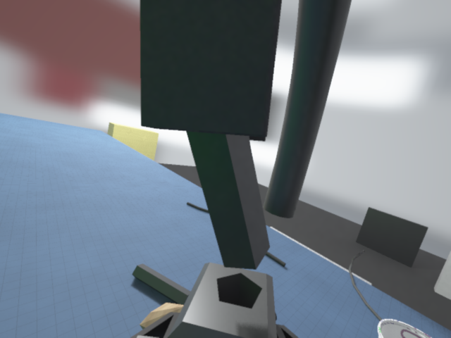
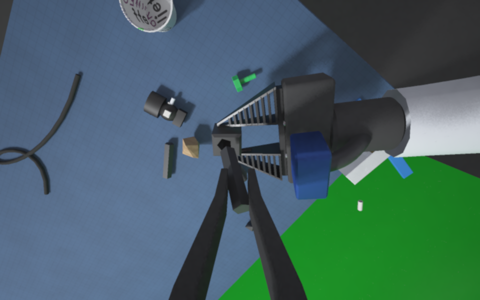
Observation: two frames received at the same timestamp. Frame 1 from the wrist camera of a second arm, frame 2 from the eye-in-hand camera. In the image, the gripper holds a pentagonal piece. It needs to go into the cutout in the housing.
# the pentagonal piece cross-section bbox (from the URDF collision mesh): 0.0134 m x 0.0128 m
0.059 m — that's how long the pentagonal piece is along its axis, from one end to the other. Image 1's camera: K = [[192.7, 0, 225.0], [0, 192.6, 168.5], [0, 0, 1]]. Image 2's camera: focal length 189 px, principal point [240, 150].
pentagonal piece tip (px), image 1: [244, 251]
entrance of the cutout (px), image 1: [238, 288]
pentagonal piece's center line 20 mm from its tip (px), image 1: [228, 185]
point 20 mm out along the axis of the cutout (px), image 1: [244, 225]
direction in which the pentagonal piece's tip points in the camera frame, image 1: [0.22, 0.93, 0.28]
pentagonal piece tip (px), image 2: [227, 151]
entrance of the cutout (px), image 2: [224, 145]
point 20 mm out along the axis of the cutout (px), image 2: [223, 155]
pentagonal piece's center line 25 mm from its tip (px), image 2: [232, 172]
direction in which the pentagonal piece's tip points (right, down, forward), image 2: [-0.22, -0.69, 0.69]
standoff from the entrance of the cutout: 14 mm
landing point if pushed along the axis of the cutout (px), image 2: [228, 144]
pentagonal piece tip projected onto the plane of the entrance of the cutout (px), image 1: [239, 298]

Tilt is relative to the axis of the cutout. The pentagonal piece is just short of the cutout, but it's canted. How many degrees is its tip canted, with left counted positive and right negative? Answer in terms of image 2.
+14°

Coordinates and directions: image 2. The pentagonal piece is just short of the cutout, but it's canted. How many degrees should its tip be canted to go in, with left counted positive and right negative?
-14°

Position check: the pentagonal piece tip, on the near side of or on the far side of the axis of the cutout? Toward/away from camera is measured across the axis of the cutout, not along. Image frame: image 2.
near side

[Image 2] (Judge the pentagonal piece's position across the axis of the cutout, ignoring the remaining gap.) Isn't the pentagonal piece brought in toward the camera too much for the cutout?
Yes

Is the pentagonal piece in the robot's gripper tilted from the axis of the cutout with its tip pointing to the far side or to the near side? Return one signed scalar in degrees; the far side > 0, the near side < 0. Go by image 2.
-14

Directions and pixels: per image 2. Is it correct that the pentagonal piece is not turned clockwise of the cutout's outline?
No

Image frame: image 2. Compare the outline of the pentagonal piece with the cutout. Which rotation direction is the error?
Clockwise

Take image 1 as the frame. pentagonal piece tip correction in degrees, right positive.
-16

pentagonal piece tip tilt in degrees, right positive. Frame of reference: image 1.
16
